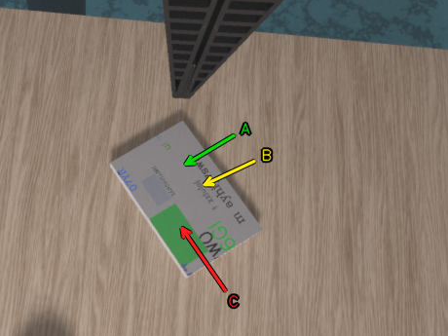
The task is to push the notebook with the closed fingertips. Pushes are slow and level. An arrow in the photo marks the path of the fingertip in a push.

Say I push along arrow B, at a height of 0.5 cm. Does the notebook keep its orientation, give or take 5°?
Yes

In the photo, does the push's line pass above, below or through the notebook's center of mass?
Through it

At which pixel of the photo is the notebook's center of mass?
[184, 197]

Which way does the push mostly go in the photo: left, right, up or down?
left

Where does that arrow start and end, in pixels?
From [254, 161] to [204, 184]
